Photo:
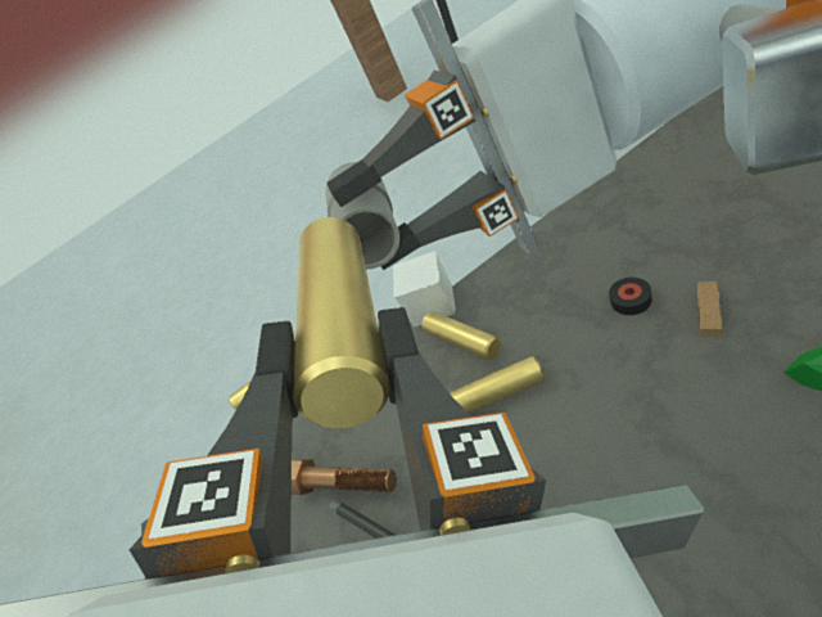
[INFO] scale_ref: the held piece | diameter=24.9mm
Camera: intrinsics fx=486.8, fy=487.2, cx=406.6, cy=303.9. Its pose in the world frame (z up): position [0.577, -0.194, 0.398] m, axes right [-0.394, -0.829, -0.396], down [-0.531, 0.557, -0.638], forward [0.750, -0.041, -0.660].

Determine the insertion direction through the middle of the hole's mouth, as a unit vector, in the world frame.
[0.97, -0.19, -0.14]
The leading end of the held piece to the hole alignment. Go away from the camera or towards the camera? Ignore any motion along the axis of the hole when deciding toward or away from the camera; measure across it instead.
Away
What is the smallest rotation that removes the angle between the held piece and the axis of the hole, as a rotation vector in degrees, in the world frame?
[0, 0, 0]
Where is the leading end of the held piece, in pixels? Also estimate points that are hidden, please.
(330, 243)
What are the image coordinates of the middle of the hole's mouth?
(366, 240)
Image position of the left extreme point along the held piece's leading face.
(304, 247)
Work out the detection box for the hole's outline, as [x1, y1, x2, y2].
[337, 213, 394, 265]
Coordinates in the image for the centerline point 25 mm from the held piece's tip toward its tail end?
(332, 272)
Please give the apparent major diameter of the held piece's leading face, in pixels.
51
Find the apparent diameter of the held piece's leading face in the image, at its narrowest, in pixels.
46
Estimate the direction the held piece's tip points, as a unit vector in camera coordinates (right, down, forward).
[-0.17, -0.54, 0.83]
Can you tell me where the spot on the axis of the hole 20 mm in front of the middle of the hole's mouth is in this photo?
(371, 261)
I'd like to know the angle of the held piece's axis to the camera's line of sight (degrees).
25
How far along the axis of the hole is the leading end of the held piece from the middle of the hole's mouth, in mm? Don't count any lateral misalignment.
10.5 mm
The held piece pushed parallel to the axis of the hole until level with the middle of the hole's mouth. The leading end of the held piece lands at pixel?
(329, 233)
